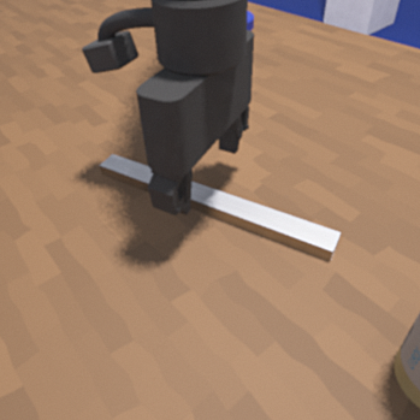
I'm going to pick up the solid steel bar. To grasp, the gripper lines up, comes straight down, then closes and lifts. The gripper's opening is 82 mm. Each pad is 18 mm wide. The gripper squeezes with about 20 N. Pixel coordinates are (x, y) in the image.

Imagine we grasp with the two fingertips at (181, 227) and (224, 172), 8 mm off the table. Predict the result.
It's held firmly, and lifts cleanly.
